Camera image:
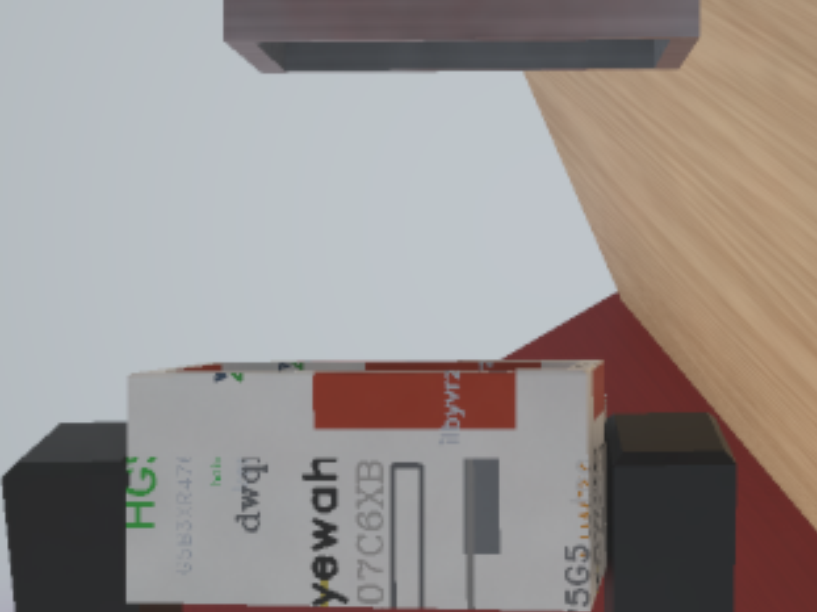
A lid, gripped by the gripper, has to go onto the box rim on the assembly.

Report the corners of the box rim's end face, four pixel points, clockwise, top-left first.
(223, 40), (700, 36), (678, 69), (261, 73)
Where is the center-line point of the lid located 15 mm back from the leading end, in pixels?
(379, 512)
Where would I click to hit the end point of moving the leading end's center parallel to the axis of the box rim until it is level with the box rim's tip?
(378, 95)
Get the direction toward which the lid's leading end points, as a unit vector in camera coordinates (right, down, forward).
[-0.01, -1.00, 0.06]
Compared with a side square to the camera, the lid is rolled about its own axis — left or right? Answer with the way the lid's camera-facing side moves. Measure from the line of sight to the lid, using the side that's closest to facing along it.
left
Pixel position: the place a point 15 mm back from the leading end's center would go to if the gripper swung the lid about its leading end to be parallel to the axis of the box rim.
(379, 512)
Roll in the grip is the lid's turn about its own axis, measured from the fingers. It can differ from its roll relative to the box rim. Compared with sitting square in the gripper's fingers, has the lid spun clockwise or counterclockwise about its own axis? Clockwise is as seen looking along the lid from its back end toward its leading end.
counterclockwise
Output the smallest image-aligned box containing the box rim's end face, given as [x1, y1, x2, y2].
[223, 36, 700, 73]
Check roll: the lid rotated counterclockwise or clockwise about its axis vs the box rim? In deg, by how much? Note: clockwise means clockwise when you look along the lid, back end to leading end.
9° counterclockwise
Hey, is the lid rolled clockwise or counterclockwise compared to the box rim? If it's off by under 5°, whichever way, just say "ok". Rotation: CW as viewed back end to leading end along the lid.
counterclockwise
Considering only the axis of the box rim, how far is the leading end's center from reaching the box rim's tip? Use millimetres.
28.4 mm
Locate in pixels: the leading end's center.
(379, 365)
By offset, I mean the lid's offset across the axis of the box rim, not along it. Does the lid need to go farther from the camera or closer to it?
Closer to the camera, by 20.0 mm.
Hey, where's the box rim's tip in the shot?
(467, 56)
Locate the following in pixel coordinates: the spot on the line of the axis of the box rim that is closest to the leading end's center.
(470, 377)
